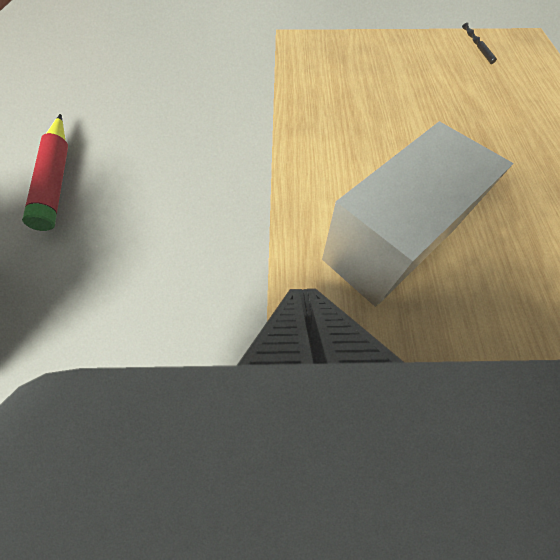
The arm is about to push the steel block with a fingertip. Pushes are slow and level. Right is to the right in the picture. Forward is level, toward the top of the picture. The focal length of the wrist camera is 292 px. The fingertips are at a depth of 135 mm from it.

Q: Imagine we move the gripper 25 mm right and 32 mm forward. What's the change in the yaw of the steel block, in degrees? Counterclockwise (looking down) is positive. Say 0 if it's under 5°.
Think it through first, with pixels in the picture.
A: The push goes from (302, 303) to (350, 244).
In the picture, it goes mostly up.
The center of mass is at (406, 217). Projected to the push's height, it's at (400, 227).
The push's line passes left of the center of mass.
Pushing up, left of the center of mass, turns it clockwise.
Answer: -9

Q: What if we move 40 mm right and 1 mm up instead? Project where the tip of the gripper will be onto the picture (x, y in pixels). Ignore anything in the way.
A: (390, 302)
